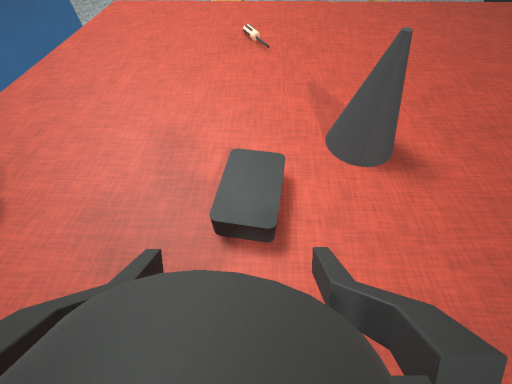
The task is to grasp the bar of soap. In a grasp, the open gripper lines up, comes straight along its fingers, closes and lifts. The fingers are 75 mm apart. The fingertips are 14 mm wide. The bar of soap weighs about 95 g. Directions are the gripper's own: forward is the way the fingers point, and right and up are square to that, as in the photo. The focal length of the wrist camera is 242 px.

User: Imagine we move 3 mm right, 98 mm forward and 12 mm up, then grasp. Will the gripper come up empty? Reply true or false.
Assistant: false

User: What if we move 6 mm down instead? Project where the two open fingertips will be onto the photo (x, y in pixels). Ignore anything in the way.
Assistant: [163, 273] and [311, 271]

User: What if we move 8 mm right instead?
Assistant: [178, 261] and [327, 259]

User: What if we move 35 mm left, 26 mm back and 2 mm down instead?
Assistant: [50, 301] and [238, 299]

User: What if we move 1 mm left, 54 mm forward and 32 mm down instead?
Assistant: [192, 264] and [292, 262]
